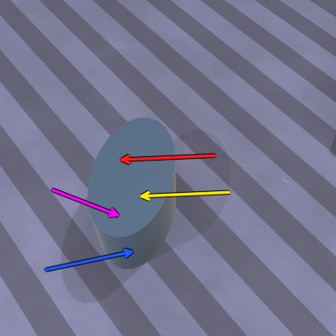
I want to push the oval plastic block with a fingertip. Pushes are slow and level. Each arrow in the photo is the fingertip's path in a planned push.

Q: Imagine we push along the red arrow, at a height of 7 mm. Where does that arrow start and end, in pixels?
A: From [214, 155] to [121, 159]

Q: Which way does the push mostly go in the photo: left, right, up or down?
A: left

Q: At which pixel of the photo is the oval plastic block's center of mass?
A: [135, 192]

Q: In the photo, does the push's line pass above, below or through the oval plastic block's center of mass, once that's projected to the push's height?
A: Above it

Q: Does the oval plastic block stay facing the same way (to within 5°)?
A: No.
